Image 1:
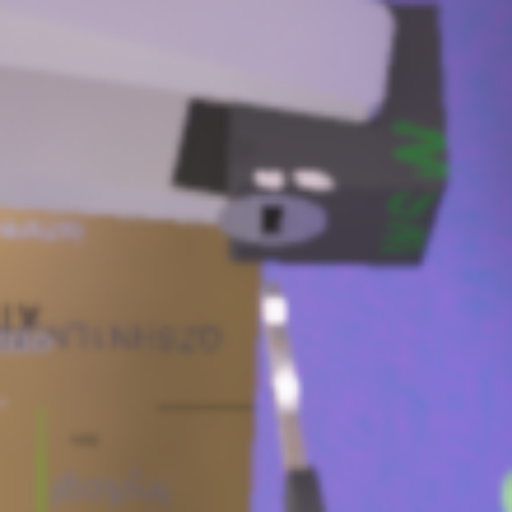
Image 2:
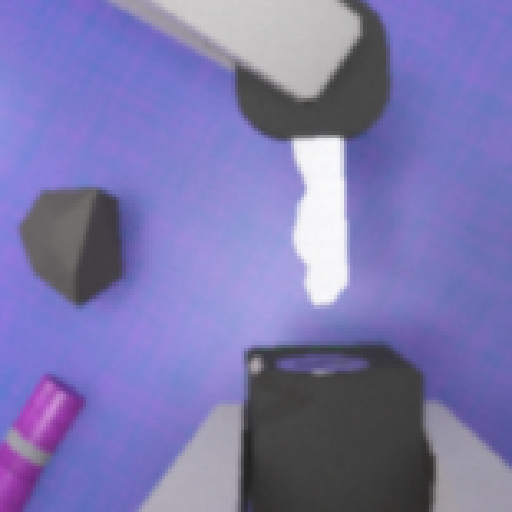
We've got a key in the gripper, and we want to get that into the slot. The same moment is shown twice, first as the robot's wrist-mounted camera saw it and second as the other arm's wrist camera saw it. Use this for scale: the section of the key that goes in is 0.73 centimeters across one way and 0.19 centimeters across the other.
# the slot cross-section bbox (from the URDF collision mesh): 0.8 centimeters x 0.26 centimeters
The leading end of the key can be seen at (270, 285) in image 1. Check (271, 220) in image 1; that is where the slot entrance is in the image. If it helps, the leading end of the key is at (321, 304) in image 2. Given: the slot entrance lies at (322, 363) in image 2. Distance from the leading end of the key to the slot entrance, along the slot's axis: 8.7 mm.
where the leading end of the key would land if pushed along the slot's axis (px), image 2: (321, 364)
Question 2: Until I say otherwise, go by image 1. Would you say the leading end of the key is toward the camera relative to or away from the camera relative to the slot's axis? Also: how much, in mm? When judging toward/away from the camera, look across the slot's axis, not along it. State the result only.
0.2 mm toward
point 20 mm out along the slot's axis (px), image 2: (322, 225)
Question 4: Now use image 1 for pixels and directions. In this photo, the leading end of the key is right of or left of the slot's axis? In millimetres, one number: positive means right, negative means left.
-0.1
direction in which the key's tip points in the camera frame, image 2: [0.03, 1.00, 0.04]
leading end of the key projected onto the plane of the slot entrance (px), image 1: (270, 219)
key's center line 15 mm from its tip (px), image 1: (287, 404)
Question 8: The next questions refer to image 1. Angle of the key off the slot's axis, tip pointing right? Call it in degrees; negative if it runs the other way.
-7.8
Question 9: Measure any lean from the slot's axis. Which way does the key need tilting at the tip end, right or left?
Right
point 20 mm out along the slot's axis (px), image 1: (270, 376)
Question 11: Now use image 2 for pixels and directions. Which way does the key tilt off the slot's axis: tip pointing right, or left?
right
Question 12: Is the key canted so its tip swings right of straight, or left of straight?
Right
